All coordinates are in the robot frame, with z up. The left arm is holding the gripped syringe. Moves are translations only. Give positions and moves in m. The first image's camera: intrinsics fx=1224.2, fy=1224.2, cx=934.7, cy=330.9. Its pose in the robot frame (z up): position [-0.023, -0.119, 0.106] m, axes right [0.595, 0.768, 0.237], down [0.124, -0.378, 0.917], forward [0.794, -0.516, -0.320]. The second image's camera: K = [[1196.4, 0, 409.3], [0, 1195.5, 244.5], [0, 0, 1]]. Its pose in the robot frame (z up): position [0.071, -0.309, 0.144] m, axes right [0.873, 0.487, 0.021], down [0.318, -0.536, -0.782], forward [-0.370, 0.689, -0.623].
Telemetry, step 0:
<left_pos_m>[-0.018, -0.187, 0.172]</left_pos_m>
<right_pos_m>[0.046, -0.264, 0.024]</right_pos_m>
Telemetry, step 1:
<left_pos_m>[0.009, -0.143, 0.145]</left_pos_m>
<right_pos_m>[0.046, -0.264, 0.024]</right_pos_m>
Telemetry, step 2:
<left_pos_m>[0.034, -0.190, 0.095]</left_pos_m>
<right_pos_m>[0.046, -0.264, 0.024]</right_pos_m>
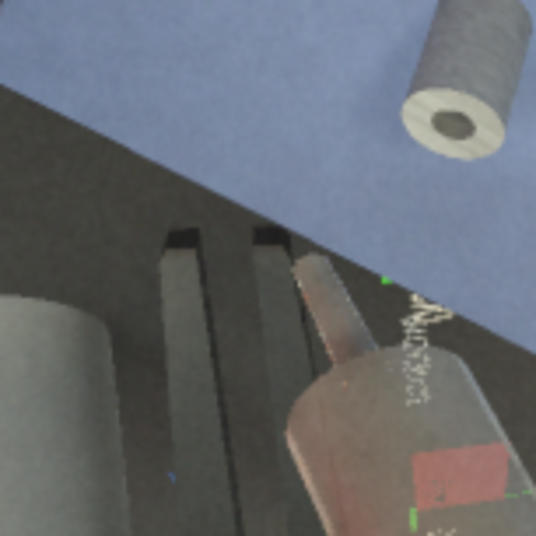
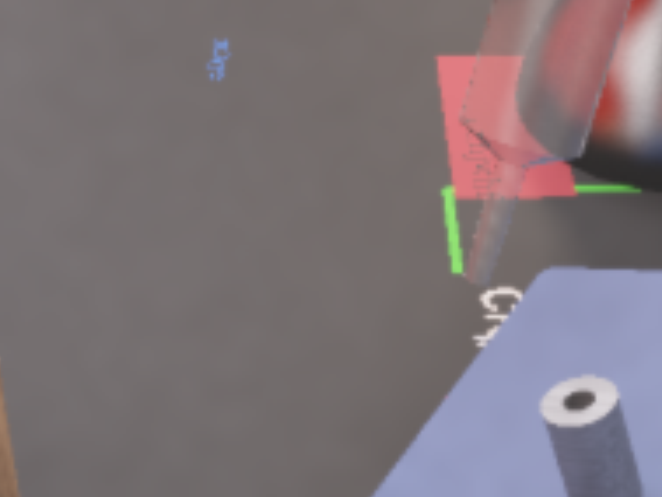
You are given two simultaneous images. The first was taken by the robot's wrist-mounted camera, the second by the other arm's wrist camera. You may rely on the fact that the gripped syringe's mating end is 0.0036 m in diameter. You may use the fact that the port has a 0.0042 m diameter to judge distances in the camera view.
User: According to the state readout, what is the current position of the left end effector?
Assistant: [0.034, -0.190, 0.095]

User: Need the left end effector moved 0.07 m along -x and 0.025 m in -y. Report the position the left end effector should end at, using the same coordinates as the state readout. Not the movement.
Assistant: [-0.036, -0.215, 0.095]

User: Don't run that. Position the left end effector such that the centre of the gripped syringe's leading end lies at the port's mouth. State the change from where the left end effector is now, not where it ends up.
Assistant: [0.013, 0.004, -0.016]
